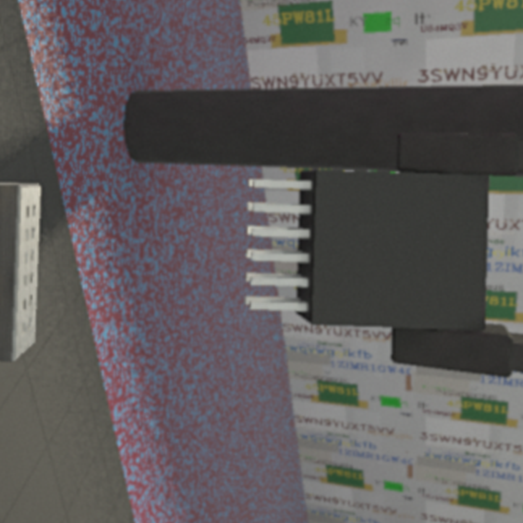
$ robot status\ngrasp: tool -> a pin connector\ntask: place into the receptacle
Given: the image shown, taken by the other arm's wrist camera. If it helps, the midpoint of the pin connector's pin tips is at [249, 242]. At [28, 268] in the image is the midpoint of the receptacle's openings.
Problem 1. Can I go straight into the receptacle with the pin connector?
Not yet. Swing the pin connector's rear end 9 deg toward the camera, pivoting on its leading end. Move the pin connector 5 mm down in the image and 1 mm away from the camera. Then guide it straight in.

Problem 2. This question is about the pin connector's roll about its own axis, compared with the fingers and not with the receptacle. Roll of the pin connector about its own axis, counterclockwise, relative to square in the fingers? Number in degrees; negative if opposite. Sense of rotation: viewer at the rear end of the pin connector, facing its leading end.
0

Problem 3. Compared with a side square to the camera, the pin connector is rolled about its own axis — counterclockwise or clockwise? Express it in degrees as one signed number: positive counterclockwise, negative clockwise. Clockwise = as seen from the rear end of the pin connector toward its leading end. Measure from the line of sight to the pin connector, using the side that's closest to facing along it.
5

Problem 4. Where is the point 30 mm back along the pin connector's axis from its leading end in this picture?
[451, 249]

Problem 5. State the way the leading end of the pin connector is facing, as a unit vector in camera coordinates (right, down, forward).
[-1.00, -0.03, -0.02]

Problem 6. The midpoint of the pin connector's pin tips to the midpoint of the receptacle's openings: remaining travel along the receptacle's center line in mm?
33 mm

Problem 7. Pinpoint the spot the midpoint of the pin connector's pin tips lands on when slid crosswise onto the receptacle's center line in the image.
[248, 280]

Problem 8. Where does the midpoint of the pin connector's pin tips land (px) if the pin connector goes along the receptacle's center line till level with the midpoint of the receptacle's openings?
[29, 232]
